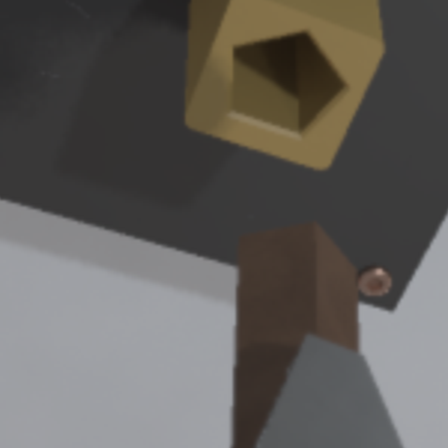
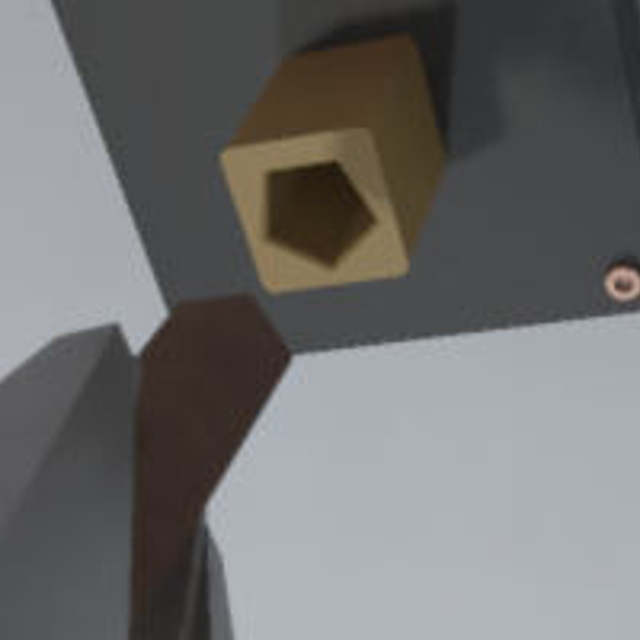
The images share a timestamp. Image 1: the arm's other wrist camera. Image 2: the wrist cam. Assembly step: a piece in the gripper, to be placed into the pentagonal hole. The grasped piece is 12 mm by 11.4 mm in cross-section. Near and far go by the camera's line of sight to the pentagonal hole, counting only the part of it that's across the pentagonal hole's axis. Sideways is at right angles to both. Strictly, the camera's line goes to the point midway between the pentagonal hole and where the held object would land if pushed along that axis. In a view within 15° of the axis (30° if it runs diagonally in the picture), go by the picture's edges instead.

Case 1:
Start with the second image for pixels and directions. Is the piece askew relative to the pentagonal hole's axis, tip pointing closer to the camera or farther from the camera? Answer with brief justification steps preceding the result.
If it were straight, the piece would be seen about 36° from end-on
It's seen about 33° from end-on
Its back end leans 36 - 33 = 3° closer to the camera, so its tip points farther from the camera
=> farther
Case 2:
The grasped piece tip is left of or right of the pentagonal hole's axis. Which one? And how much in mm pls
left, 1.6 mm
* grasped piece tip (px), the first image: [291, 267]
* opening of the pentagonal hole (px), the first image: [283, 85]
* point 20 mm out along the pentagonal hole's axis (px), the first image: [287, 189]
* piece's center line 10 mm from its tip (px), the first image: [291, 341]
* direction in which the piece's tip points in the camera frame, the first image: [-0.10, -0.74, 0.67]
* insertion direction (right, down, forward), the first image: [-0.13, -0.68, 0.72]
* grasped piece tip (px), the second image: [229, 346]
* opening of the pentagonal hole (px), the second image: [315, 213]
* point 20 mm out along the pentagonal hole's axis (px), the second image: [269, 305]
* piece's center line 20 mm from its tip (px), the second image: [155, 455]
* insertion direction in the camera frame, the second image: [0.19, -0.55, 0.82]
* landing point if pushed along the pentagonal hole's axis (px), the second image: [304, 200]
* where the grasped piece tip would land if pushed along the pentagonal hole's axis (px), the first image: [284, 99]
